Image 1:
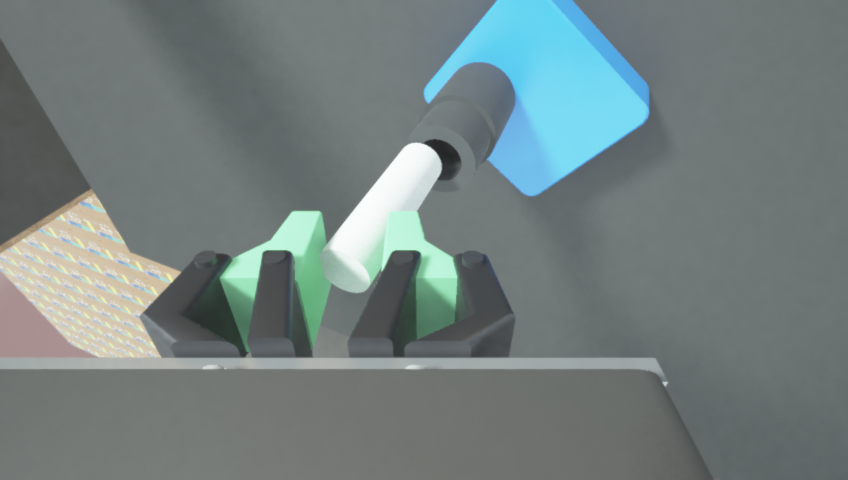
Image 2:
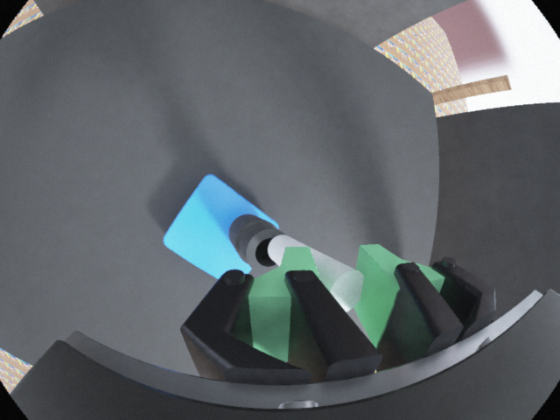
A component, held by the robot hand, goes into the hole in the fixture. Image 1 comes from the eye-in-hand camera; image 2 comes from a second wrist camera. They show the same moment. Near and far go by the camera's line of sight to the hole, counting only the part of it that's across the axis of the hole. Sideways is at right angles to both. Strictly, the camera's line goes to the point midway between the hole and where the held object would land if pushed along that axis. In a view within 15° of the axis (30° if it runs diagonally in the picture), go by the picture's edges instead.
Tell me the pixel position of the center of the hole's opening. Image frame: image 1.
[438, 160]
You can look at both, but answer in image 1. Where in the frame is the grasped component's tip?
[420, 163]
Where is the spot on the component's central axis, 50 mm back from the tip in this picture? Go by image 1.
[352, 258]
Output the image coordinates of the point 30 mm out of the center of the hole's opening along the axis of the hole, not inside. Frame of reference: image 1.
[404, 212]
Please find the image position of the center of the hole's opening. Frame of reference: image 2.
[269, 252]
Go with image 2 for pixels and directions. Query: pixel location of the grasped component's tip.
[281, 248]
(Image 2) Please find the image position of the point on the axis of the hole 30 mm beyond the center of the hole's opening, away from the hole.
[294, 273]
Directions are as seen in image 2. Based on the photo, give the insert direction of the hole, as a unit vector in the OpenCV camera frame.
[-0.37, -0.09, 0.92]
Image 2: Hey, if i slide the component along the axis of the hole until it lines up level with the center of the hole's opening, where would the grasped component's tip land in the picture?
[280, 248]
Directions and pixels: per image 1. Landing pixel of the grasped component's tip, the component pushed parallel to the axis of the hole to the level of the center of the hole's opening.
[421, 161]
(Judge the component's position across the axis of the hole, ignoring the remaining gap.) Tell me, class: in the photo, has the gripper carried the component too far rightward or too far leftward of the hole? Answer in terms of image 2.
It has carried it too far rightward.
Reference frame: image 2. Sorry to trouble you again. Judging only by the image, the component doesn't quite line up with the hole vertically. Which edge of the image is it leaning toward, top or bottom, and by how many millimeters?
Top, 1.8 mm
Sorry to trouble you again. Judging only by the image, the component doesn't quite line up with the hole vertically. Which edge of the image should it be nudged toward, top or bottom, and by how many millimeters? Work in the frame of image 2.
Bottom, 1.8 mm
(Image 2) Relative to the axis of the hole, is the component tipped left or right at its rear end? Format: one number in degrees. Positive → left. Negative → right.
0
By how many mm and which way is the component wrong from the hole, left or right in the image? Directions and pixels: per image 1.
4.6 mm left
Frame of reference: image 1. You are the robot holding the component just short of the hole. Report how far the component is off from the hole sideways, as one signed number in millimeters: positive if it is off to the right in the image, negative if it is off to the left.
-4.6 mm
